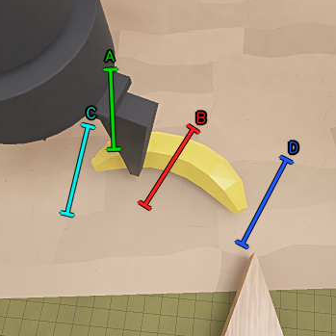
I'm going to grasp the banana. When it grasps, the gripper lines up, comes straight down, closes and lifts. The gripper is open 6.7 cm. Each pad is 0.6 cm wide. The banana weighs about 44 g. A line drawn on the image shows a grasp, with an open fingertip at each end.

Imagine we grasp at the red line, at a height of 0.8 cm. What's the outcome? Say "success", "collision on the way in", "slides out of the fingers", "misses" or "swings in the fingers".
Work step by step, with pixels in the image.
Open fingertips: (144, 205) and (193, 128)
Way in: clear.
The fingers overlap it by 1.6 cm from their tips.
Width at the pads: 2.9 cm
Once gripped, the pads press on it about 10° from head-on.
Weight: about 44 g
Center of mass: (173, 160), 0.6 cm horizontally from the middle of where it's gripped
The pads can hold that.
Answer: success
